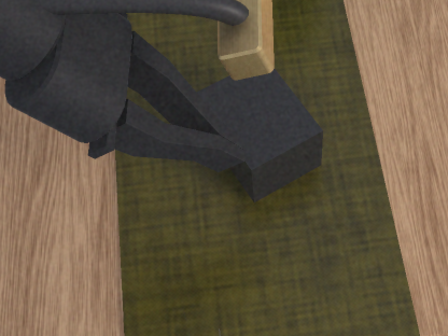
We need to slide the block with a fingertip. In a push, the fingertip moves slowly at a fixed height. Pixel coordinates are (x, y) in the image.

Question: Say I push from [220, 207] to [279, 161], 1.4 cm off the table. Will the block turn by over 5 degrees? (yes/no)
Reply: yes
